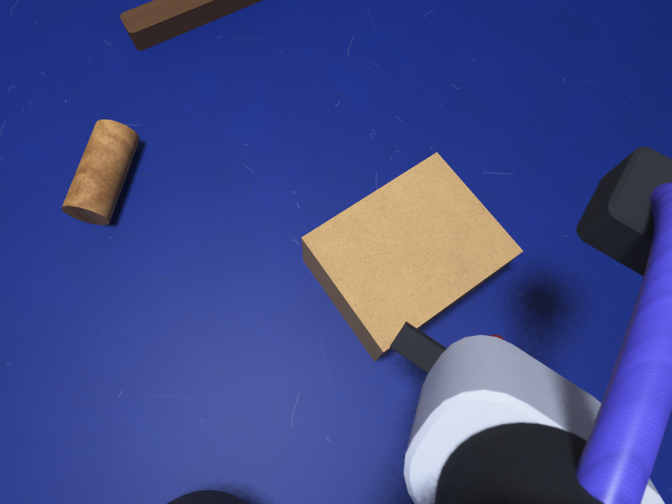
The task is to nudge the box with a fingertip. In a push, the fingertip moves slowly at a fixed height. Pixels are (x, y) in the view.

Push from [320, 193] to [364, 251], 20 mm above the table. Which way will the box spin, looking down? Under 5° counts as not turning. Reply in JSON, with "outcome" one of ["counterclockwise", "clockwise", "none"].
{"outcome": "counterclockwise"}
